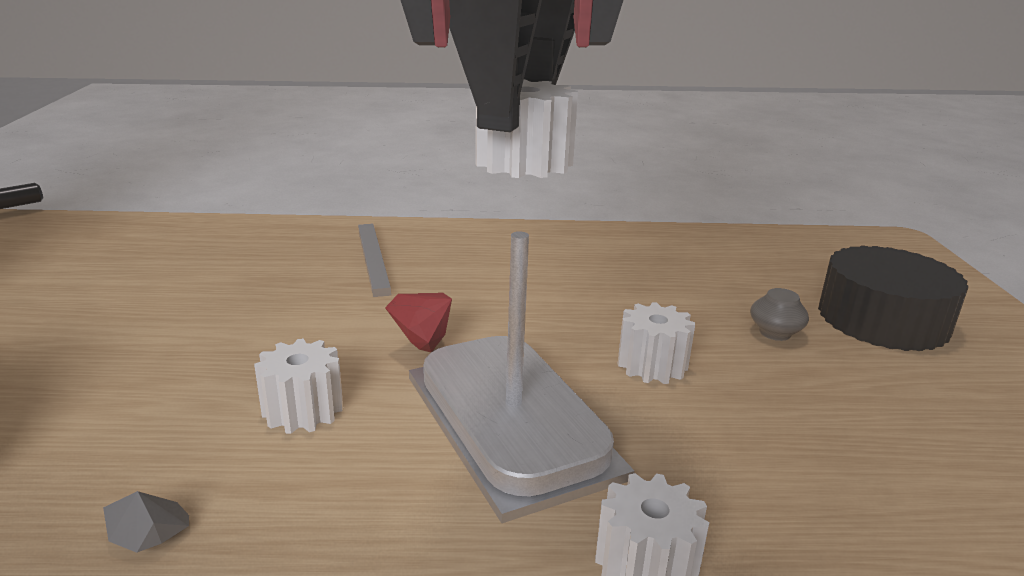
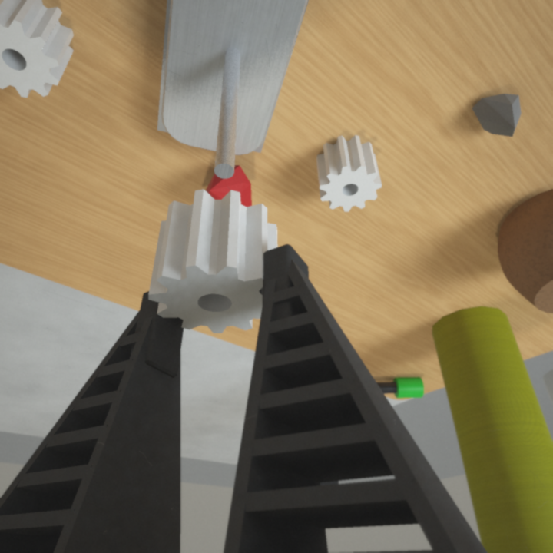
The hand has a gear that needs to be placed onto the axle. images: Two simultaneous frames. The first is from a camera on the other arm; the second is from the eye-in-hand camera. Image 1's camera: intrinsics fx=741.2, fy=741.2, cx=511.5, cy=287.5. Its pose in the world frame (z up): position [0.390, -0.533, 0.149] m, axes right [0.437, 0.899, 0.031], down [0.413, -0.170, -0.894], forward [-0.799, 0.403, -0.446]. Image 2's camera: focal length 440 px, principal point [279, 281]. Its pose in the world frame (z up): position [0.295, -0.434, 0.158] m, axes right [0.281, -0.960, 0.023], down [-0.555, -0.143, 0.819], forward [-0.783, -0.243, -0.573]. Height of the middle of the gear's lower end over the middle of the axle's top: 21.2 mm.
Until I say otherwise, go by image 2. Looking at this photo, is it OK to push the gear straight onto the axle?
Yes. It's lined up and straight, so slide it straight on.
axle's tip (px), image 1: [520, 234]
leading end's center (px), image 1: [524, 163]
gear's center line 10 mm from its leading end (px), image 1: [525, 126]
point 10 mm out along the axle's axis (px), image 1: [521, 201]
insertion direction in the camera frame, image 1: [-0.03, 0.89, 0.45]
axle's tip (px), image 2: [224, 171]
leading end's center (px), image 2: [219, 231]
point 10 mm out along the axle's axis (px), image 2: [222, 198]
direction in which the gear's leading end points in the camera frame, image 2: [-0.02, -0.82, 0.57]
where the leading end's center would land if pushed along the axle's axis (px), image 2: [224, 169]
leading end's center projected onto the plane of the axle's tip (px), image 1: [521, 235]
